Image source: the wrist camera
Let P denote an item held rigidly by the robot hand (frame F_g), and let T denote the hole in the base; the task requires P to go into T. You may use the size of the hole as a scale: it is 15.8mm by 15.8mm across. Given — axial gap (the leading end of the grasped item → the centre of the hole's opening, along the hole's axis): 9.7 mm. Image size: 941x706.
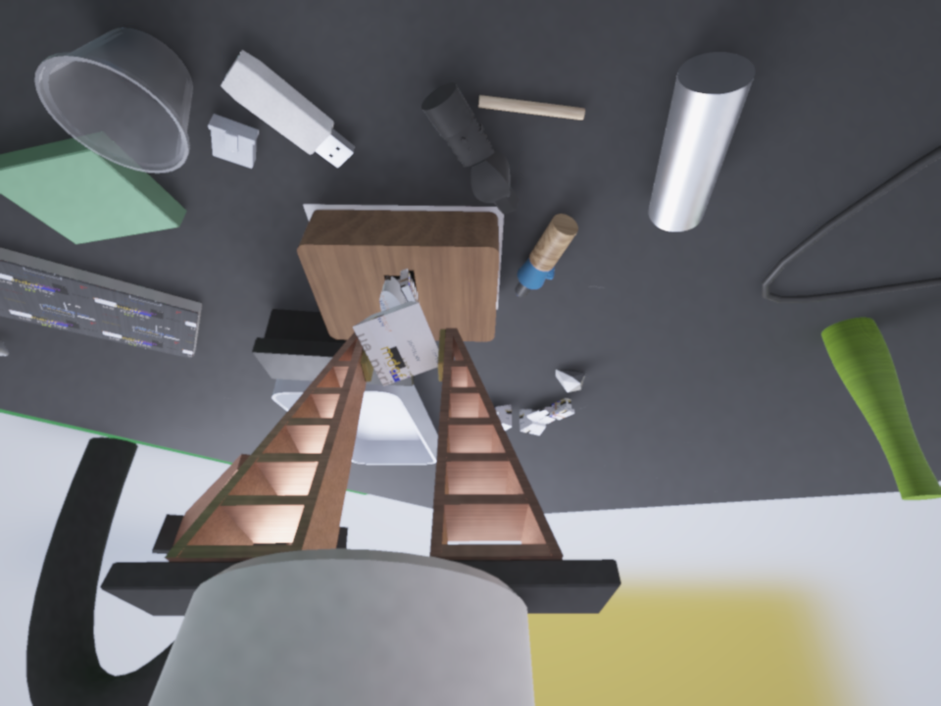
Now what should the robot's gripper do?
Tilt the item's rear end 4° left and 25° farther from the camera, pivoting on its leading end. Turn it 16° clockwise, as seen from its rear end. Move the item 6.4 mm farther from the camera. Then guide it straight in.
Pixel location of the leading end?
(399, 285)
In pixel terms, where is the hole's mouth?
(400, 281)
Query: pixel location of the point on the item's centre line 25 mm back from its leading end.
(399, 305)
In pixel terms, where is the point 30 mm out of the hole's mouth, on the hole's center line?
(392, 325)
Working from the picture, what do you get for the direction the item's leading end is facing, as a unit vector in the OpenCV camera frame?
[-0.16, -0.47, 0.87]
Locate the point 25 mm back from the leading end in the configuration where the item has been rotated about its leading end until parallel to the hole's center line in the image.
(392, 323)
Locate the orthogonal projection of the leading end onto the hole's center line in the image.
(397, 294)
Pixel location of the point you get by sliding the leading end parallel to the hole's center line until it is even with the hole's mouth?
(401, 272)
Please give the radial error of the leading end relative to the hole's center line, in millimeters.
6.4
